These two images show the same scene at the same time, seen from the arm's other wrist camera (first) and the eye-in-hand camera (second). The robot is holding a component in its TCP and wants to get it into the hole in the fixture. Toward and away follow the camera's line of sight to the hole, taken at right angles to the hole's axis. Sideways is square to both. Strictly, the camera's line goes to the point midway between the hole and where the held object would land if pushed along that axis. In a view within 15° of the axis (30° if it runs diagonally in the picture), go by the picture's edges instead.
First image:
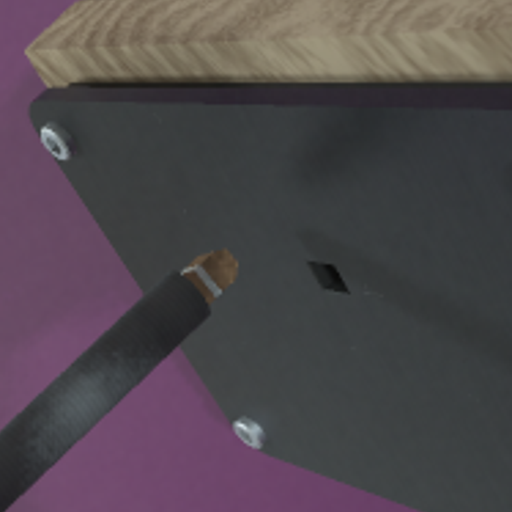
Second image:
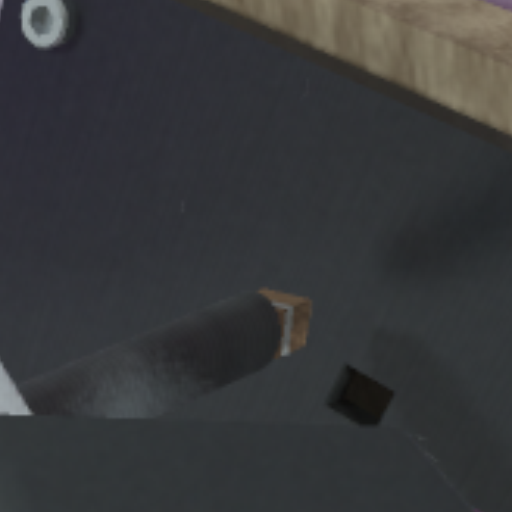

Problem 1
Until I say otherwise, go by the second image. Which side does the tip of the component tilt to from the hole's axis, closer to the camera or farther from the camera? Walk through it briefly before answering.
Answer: Tip at (297, 311)
20 mm back along its center line: (120, 387)
If it were straight, that would be at (115, 395)
The difference has a component of 7.9 px closer to the camera
At about 11.48 px/mm, that's 7.9 / 11.48 = 0.7 mm
Its tail end leans asin(0.7 / 20) = 2° that way, so its tip points farther from the camera
So: Farther
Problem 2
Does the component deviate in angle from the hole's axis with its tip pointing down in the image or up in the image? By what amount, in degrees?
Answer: 1 deg down
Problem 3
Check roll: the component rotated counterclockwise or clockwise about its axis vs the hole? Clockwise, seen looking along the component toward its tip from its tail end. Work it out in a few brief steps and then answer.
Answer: Across its tip, its midline runs from (296, 323) to (299, 298)
Matched to the hole, that would run from (292, 322) to (302, 300)
So it's rolled about 17° counterclockwise
So: Counterclockwise
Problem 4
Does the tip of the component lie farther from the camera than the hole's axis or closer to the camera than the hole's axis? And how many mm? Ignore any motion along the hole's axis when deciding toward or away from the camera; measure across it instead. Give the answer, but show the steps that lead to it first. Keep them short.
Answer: The second image: tip at (297, 311), hole at (358, 399)
The first image: tip at (227, 257), hole at (328, 278)
Let g be the gap along the axis, d the offset away from the second image's camera, and s the offset downward in the second image
s ≈ -7.8 mm
In the second image it looks 0.1 mm out along the axis: 0.6 g + 0.8 d + 0.04 s = 0.1
In the first image it looks 5.0 mm out along the axis: 0.9 g + 0.4 d - 0.16 s = 5.0
Solving: g = 5.9 mm, d = -3.9 mm
So: 3.9 mm closer
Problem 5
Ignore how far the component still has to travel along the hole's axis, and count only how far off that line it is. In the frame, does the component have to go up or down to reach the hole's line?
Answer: It has to go down in the frame.
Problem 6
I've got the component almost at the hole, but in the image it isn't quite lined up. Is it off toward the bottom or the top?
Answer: top
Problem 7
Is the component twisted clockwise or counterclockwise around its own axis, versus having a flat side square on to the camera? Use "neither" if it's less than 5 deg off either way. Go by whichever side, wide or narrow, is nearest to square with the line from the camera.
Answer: Clockwise
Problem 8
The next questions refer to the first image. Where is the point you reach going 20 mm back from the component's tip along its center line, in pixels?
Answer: (89, 388)
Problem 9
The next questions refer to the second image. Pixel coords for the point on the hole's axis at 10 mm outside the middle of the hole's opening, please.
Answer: (276, 441)
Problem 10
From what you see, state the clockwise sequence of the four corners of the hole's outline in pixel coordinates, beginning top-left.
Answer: (345, 365), (392, 393), (370, 434), (325, 406)
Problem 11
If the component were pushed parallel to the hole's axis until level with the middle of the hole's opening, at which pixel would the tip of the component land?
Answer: (346, 288)
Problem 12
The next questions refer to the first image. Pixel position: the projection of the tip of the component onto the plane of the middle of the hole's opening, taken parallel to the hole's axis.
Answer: (267, 217)
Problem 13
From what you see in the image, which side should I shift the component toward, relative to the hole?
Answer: The right
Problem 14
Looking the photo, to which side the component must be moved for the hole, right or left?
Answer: Right
